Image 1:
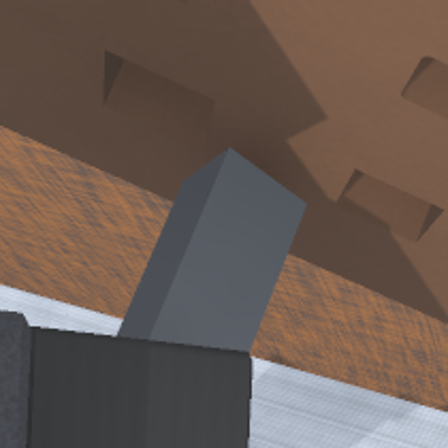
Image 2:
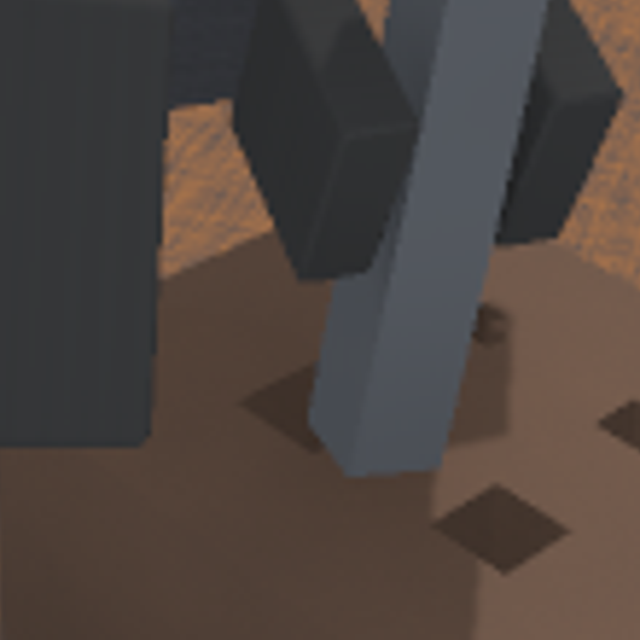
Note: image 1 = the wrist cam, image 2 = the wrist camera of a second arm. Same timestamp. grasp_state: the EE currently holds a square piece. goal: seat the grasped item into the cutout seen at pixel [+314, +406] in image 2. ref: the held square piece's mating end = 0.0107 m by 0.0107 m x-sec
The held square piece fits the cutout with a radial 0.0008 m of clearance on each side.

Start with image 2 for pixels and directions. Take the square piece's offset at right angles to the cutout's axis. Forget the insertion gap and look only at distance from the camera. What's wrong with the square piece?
Too close to the camera.
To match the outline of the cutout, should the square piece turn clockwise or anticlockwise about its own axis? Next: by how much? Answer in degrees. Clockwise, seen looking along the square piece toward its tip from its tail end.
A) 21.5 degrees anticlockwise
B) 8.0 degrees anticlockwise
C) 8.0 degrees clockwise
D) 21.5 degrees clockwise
A
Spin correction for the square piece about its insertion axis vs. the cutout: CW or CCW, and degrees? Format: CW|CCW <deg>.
CCW 21.5
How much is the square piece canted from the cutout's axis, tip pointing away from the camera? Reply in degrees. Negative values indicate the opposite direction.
-6.0
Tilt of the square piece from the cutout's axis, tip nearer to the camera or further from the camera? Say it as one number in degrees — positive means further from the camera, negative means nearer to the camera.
-6.0
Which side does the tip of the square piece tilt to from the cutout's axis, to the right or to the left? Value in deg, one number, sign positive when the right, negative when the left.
-6.1
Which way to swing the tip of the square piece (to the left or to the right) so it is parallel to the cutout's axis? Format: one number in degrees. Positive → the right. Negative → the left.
6.1
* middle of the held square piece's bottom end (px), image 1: (243, 192)
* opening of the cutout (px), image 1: (156, 103)
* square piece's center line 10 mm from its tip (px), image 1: (213, 266)
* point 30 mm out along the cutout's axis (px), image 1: (48, 352)
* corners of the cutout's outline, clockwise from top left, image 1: (104, 49), (214, 100), (203, 150), (103, 105)
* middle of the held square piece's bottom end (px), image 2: (373, 444)
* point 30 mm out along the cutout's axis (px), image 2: (330, 170)
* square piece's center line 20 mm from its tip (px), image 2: (409, 277)
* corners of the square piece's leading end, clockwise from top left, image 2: (306, 421), (396, 413), (440, 468), (347, 477)
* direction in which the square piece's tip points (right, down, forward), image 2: [-0.15, 0.87, 0.47]
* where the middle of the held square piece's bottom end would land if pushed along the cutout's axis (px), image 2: (370, 472)
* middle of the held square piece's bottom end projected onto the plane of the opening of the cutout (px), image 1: (255, 163)
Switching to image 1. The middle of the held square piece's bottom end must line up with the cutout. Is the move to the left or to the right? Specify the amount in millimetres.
12 mm left
